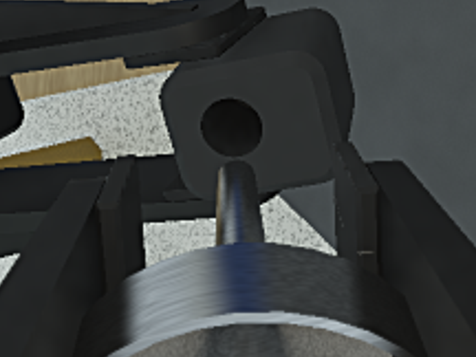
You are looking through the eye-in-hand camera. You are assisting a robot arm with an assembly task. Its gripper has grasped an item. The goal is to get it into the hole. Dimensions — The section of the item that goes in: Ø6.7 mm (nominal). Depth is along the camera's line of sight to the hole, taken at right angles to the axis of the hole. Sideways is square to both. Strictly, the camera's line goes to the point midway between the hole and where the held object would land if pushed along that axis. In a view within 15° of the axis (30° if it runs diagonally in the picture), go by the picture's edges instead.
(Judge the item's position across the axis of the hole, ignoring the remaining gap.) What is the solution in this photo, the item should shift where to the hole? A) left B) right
A
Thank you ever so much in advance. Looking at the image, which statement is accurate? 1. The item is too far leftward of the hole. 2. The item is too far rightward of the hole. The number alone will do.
2
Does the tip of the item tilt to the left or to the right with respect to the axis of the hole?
Left
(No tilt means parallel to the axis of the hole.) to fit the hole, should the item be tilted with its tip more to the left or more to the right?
right
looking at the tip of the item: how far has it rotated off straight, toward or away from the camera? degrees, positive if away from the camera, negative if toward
+6°
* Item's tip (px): [236, 177]
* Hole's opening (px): [231, 128]
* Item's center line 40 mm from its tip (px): [246, 341]
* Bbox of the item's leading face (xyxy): [217, 160, 255, 194]
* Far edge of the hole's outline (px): [219, 153]
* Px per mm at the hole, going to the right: 6.4
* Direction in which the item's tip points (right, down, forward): [-0.04, -0.34, 0.94]
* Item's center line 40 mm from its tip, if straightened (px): [162, 344]
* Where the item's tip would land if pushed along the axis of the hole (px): [253, 139]
